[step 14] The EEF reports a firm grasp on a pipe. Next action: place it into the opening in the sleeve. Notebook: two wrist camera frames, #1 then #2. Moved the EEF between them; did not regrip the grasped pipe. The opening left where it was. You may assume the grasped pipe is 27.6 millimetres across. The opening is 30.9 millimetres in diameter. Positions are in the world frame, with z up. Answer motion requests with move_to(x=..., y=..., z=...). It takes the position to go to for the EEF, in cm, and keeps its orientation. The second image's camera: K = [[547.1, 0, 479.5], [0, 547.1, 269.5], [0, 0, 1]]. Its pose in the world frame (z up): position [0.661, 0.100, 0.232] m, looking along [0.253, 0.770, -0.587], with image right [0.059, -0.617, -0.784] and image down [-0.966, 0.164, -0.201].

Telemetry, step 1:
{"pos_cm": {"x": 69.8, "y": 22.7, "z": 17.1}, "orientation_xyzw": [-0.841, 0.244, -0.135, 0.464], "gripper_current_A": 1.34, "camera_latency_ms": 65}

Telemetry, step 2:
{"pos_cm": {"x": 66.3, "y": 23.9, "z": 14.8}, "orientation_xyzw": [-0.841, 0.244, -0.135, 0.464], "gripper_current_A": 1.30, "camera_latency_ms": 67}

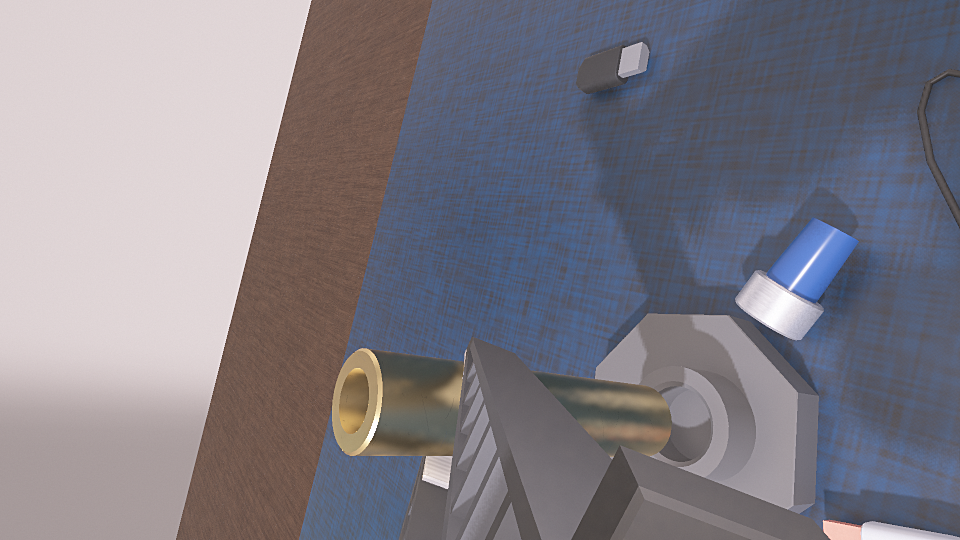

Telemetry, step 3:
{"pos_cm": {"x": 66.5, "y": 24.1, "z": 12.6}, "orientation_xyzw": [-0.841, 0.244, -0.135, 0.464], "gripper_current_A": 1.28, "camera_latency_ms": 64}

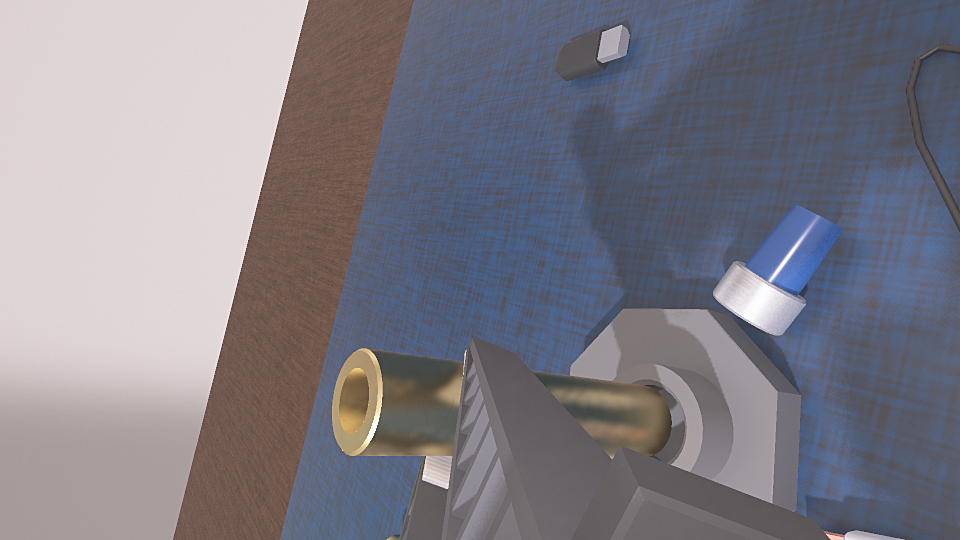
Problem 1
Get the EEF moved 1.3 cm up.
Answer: move_to(x=66.5, y=24.1, z=13.9)
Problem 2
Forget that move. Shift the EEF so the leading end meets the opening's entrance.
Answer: move_to(x=66.4, y=23.9, z=12.6)
